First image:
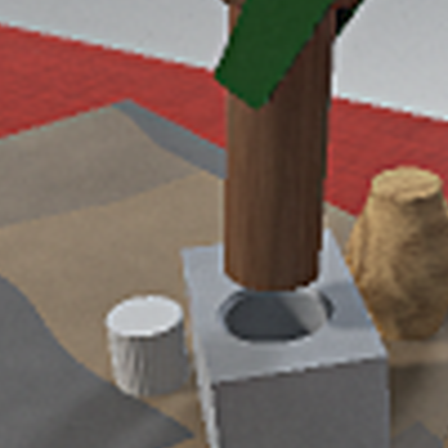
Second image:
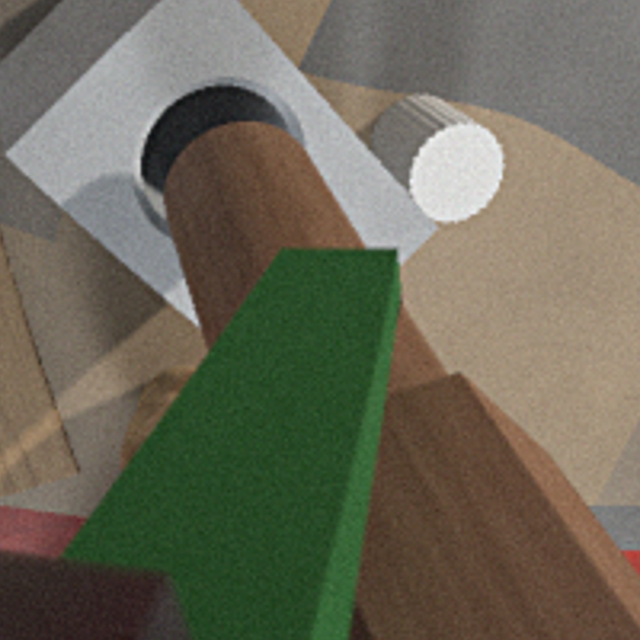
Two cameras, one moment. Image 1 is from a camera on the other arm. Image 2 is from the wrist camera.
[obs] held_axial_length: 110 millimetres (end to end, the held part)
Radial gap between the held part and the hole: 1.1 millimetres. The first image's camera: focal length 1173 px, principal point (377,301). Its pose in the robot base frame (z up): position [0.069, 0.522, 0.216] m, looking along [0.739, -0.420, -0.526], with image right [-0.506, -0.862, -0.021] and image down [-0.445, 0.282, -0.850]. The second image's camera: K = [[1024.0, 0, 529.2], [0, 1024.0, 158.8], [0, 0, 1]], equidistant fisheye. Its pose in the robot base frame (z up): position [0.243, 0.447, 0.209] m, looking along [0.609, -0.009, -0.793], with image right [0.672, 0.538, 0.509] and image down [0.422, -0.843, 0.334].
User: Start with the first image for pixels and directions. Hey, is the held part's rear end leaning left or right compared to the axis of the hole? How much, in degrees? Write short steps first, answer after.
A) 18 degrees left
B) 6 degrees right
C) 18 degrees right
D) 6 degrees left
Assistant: Tip at (272,268)
30 mm back along its center line: (276,160)
If it were straight, that would be at (263,162)
The difference has a component of 13.0 px right
At about 4.1 px/mm, that's 13.0 / 4.1 = 3.2 mm
Its rear end leans asin(3.2 / 30) = 6° that way, so its tip points left
Answer: B
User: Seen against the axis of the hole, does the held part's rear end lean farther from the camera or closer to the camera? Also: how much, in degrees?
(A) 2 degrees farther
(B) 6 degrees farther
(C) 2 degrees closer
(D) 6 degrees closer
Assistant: A
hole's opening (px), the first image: (274,311)
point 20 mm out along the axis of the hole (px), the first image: (269,244)
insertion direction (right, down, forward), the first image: [0.02, 0.85, 0.53]
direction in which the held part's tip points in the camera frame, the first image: [-0.08, 0.87, 0.49]
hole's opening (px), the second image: (220,165)
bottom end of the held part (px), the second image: (241,194)
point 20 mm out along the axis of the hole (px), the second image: (254,210)
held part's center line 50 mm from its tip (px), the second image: (330,386)
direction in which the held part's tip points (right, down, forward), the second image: [-0.44, -0.42, 0.80]
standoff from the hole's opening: 12.8 mm
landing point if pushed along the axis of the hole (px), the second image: (220,166)
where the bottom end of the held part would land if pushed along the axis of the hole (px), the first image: (275,310)
